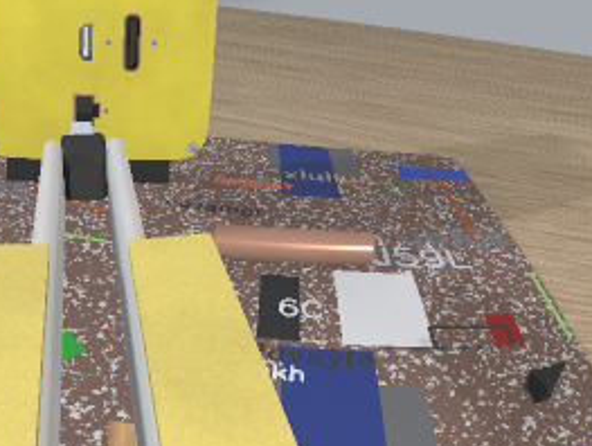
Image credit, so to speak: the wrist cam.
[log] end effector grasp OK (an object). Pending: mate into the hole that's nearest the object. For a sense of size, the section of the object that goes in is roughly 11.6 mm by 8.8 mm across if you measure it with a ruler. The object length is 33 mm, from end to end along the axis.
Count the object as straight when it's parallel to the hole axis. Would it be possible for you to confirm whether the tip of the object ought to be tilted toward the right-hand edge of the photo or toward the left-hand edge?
It ought to be tilted toward the right-hand edge.
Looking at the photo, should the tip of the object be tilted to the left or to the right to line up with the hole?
To the right.
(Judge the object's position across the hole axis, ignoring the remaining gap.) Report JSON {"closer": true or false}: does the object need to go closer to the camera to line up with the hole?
{"closer": false}
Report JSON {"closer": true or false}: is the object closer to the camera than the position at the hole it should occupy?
{"closer": true}
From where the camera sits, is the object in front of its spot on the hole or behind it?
in front
